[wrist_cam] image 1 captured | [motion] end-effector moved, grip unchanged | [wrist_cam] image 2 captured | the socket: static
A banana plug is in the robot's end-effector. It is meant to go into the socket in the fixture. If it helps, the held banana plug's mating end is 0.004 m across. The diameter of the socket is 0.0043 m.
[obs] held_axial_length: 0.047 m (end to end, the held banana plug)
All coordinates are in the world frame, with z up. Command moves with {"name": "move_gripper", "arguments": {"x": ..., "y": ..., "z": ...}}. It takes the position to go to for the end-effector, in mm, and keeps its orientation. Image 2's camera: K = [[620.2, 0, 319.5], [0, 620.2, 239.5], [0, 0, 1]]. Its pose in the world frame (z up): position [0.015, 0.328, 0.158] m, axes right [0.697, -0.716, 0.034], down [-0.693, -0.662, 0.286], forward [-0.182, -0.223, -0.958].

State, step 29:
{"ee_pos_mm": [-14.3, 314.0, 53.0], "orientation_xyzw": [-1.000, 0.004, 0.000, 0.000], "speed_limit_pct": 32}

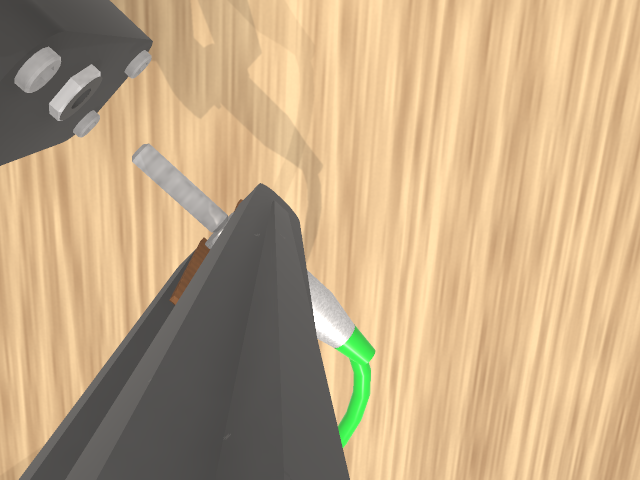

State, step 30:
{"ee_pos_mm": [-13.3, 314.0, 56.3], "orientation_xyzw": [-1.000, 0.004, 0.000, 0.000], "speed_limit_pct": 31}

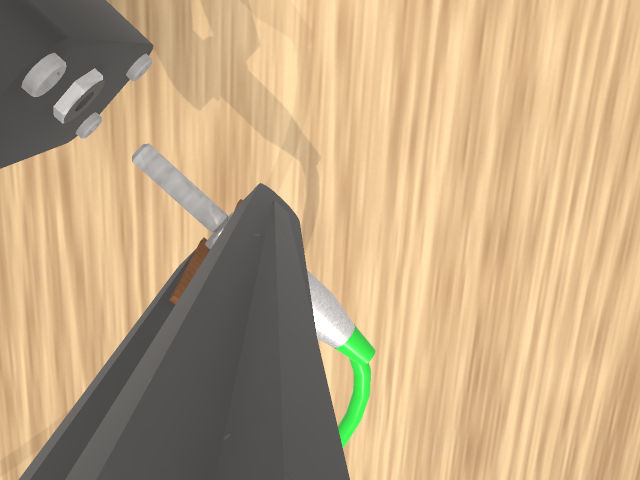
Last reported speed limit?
31%
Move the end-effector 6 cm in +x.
{"name": "move_gripper", "arguments": {"x": 46.7, "y": 314.0, "z": 56.3}}
